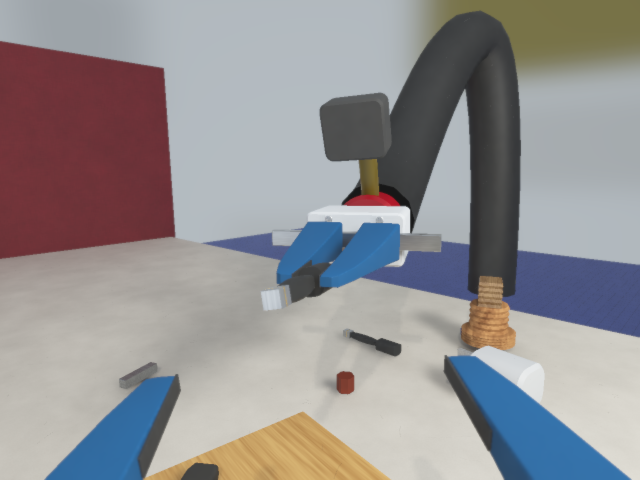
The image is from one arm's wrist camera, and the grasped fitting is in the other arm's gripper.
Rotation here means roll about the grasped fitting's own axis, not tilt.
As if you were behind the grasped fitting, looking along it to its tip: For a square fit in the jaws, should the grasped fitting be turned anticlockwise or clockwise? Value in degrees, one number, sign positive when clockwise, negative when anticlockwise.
-11

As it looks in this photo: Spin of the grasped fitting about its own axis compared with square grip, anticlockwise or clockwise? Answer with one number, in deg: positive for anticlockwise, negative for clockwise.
11

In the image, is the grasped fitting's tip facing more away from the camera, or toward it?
Toward
